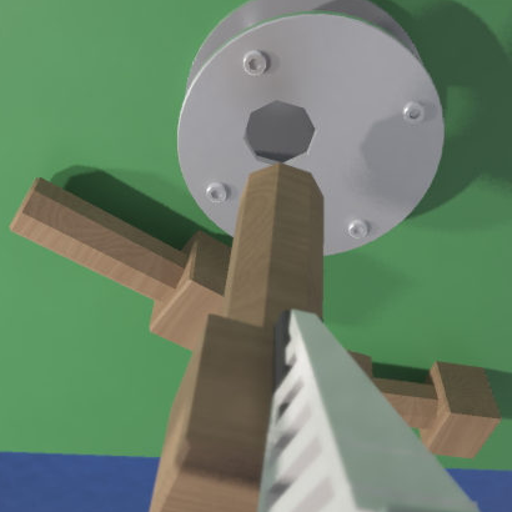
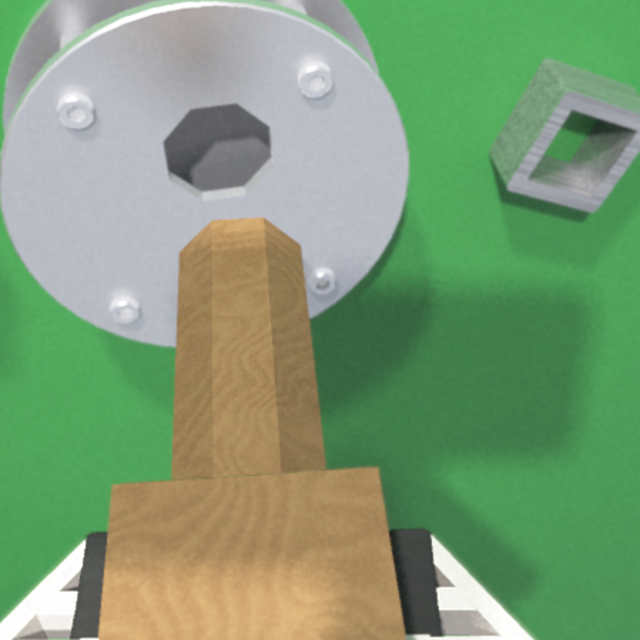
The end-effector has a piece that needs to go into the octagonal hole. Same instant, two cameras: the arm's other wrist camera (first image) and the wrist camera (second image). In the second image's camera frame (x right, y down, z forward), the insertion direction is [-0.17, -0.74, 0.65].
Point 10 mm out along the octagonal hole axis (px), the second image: [225, 186]
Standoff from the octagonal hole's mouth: 32 mm
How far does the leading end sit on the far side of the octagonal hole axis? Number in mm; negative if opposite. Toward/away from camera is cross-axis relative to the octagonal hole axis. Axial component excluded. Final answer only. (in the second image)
0
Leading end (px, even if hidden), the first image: [282, 195]
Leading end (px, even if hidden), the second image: [241, 264]
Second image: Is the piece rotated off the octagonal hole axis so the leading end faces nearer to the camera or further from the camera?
Further
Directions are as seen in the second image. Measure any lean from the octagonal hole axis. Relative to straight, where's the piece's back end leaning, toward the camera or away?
It's leaning toward the camera.
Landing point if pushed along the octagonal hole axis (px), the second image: [219, 153]
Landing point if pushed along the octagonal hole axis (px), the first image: [279, 135]
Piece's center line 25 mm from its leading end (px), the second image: [246, 371]
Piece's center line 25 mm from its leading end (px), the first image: [276, 264]
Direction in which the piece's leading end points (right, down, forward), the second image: [-0.07, -0.72, 0.69]
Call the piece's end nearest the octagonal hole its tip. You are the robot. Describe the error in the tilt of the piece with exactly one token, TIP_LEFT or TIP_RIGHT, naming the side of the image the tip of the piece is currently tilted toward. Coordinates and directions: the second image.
TIP_RIGHT
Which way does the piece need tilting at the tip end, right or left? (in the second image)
Left
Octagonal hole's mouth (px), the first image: [279, 135]
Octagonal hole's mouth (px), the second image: [219, 154]
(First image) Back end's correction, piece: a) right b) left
a
